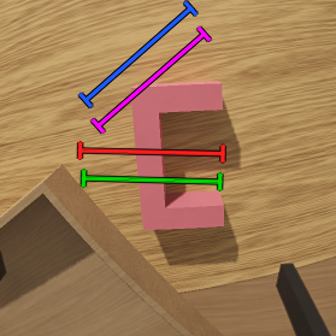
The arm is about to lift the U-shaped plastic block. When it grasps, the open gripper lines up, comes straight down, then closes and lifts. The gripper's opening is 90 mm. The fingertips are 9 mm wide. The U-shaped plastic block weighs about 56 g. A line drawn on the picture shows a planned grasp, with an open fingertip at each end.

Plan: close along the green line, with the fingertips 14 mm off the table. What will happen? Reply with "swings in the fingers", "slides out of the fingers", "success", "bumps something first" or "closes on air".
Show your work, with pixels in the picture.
Open fingertips: [83, 178] and [220, 181]
Way in: clear.
The fingers overlap it by 11 mm from their tips.
Width at the pads: 15 mm
Once gripped, the pads press on it head-on.
Weight: about 56 g
Center of mass: [169, 156], 19 mm horizontally from the middle of where it's gripped
The pads can hold that.
Answer: success
